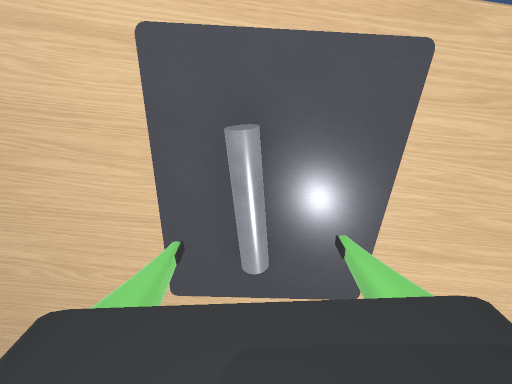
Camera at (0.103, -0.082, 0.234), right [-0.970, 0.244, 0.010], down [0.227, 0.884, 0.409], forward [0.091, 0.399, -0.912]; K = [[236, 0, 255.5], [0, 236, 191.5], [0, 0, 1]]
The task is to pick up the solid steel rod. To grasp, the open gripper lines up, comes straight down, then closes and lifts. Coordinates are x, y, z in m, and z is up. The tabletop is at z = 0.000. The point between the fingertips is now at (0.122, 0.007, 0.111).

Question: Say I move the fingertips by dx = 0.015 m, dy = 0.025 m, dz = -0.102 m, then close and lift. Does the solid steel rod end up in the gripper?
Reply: Yes

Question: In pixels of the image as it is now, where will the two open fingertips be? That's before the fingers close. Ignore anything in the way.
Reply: (205, 207) and (294, 204)

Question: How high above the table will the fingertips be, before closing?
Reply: 0.008 m
